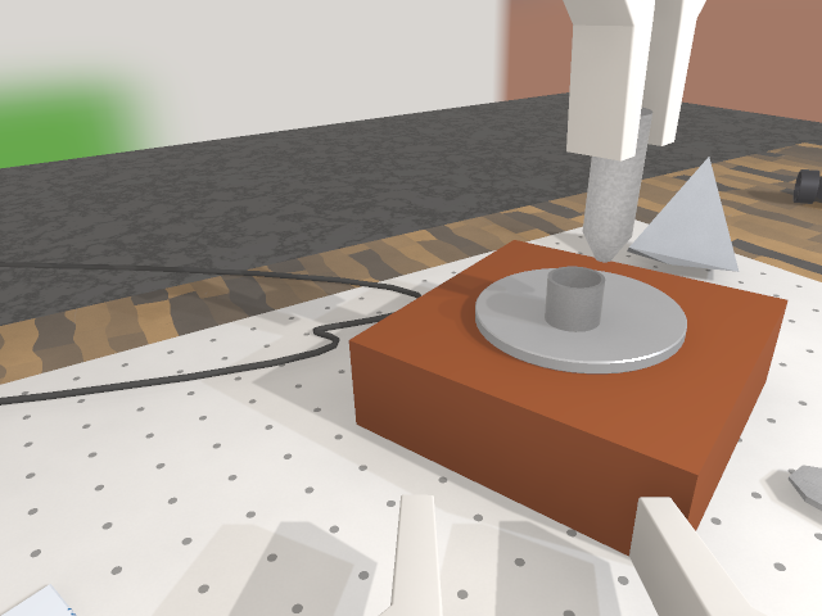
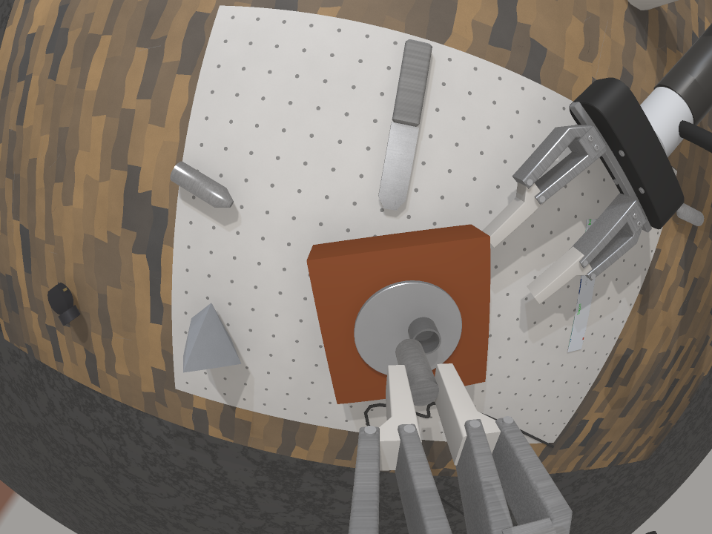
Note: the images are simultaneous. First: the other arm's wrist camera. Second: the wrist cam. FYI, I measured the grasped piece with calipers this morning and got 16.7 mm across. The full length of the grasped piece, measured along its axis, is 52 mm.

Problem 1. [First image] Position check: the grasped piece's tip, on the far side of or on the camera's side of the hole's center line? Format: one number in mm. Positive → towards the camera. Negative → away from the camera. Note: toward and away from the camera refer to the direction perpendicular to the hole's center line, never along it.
-11.1
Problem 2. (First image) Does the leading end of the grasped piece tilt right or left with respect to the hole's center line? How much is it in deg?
Left, 1°
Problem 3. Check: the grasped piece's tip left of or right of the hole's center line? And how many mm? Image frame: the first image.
Right, 8.5 mm
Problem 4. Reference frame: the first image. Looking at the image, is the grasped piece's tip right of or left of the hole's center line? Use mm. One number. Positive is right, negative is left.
8.5
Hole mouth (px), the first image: (576, 277)
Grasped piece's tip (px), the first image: (603, 259)
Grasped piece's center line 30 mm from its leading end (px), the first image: (615, 177)
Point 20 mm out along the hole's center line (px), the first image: (581, 223)
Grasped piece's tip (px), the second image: (406, 342)
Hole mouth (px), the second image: (426, 342)
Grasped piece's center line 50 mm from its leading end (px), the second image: (422, 391)
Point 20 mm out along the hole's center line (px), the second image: (433, 359)
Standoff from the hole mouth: 3.2 mm
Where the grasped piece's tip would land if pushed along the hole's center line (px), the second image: (405, 340)
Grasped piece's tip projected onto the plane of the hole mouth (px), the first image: (602, 267)
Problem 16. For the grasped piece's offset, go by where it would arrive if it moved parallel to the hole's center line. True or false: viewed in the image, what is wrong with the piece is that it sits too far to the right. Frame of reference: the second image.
False
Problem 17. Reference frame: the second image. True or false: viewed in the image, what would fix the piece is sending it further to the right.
True
